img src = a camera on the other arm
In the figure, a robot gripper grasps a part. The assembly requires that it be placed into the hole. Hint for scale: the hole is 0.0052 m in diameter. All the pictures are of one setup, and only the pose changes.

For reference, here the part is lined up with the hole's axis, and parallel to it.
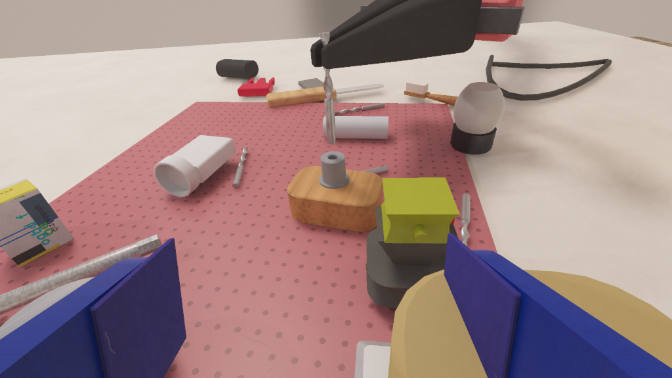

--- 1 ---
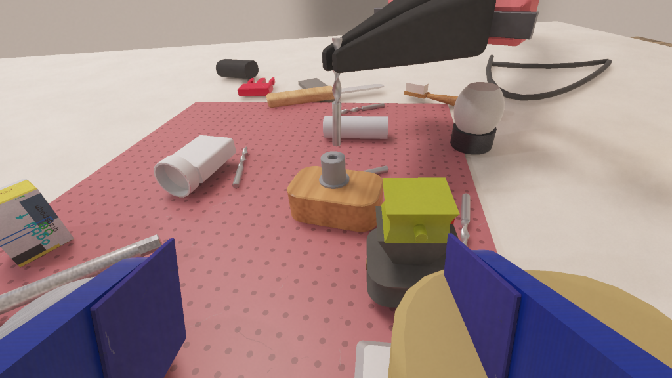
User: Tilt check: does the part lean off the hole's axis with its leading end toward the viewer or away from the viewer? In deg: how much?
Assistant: 1° away
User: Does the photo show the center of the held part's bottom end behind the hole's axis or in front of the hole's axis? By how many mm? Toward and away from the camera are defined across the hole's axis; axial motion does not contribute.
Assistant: 2.6 mm behind
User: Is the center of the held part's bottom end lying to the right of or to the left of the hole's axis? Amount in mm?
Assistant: 2.5 mm right
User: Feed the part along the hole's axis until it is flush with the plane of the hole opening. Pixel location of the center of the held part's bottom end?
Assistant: x=337, y=154

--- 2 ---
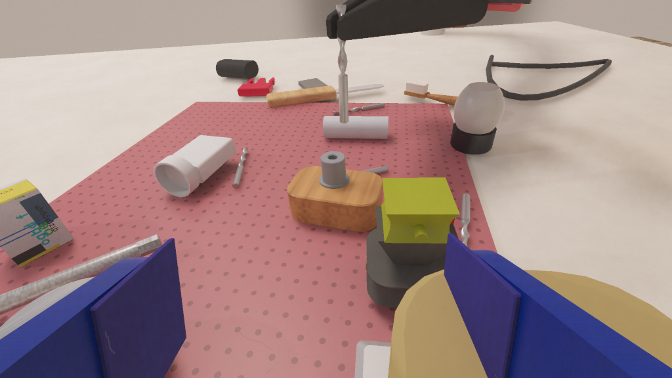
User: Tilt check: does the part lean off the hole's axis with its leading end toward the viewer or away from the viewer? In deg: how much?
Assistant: 4° toward
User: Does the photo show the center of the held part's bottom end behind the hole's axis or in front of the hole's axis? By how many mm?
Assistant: 4.4 mm behind
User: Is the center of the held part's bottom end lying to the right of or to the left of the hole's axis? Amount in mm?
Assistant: 7.1 mm right
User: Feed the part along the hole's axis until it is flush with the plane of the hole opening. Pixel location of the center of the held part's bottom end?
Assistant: x=345, y=152

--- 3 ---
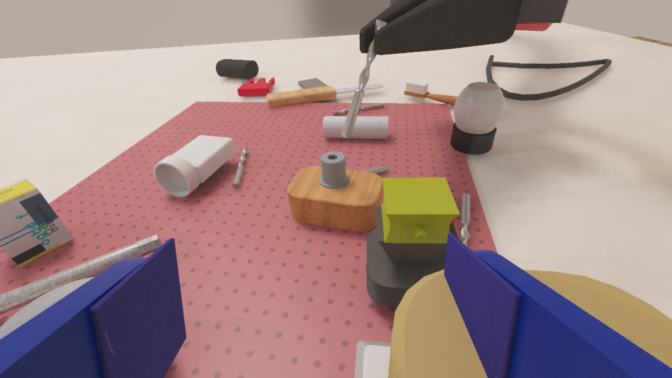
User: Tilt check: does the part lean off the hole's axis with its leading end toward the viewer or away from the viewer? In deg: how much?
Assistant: 4° toward
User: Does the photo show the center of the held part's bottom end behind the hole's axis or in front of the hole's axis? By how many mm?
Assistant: 7.5 mm in front
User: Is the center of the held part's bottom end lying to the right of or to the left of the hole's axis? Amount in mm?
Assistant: 7.2 mm right
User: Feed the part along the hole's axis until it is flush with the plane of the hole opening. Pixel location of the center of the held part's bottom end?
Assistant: x=346, y=162

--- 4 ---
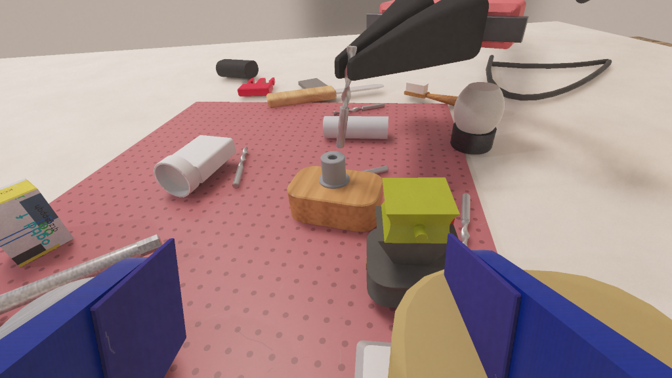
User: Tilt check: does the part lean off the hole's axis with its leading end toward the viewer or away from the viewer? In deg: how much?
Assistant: 6° away
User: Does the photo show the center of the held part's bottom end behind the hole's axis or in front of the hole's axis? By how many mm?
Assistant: 5.8 mm behind
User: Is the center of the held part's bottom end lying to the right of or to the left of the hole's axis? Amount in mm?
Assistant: 4.4 mm right
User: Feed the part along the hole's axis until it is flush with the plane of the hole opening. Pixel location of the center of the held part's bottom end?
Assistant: x=340, y=151

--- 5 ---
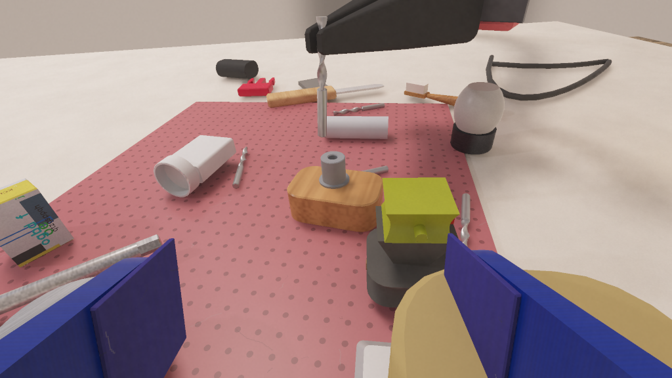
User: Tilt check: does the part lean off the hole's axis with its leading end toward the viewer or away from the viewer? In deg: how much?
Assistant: 1° away
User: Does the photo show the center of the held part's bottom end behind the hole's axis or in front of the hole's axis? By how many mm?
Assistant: 5.2 mm in front
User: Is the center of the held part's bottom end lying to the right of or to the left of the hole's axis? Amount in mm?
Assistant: 4.8 mm left
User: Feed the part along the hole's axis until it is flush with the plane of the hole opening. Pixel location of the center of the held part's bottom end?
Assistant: x=324, y=162

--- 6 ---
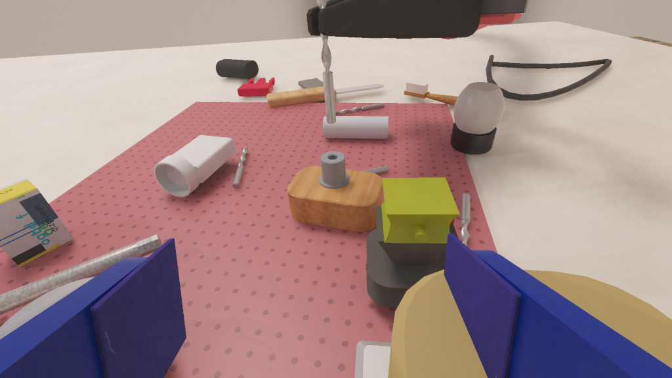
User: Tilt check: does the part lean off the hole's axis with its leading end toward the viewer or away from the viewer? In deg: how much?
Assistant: 4° toward
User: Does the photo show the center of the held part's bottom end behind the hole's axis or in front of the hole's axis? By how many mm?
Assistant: 4.6 mm in front
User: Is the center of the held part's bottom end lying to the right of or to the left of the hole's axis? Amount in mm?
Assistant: 0.5 mm right
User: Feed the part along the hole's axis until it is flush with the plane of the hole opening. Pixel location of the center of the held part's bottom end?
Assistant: x=334, y=160

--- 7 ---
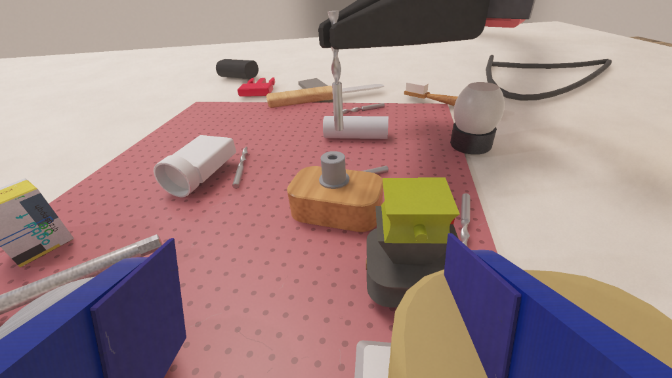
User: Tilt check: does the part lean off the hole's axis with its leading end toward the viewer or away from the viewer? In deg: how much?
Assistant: 0°
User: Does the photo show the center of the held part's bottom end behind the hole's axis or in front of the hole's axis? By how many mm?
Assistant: 1.7 mm in front
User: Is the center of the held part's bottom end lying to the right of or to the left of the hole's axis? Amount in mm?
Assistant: 4.3 mm right
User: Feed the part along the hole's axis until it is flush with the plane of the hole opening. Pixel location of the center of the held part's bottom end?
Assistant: x=340, y=157
